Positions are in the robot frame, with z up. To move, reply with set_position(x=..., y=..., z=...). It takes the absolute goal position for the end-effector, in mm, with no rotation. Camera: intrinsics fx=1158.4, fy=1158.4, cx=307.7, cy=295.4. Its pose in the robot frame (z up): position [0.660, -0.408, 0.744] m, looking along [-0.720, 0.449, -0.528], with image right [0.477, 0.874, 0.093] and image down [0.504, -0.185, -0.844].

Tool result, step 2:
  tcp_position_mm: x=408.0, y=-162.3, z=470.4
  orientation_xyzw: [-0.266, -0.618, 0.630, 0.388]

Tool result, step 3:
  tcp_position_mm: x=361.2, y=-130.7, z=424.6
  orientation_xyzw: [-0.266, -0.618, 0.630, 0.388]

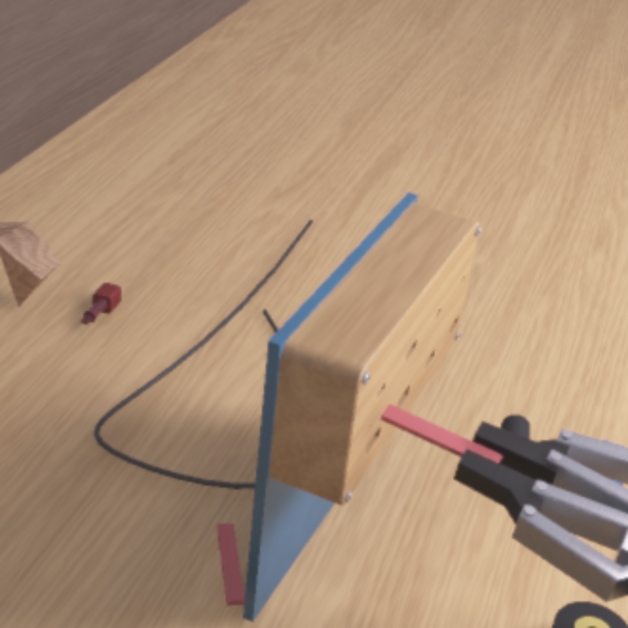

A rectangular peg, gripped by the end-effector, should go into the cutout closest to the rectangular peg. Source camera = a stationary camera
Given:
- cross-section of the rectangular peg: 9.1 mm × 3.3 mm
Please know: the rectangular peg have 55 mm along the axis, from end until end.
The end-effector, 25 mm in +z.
set_position(x=361.2, y=-130.7, z=449.6)

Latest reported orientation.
[-0.266, -0.618, 0.630, 0.388]
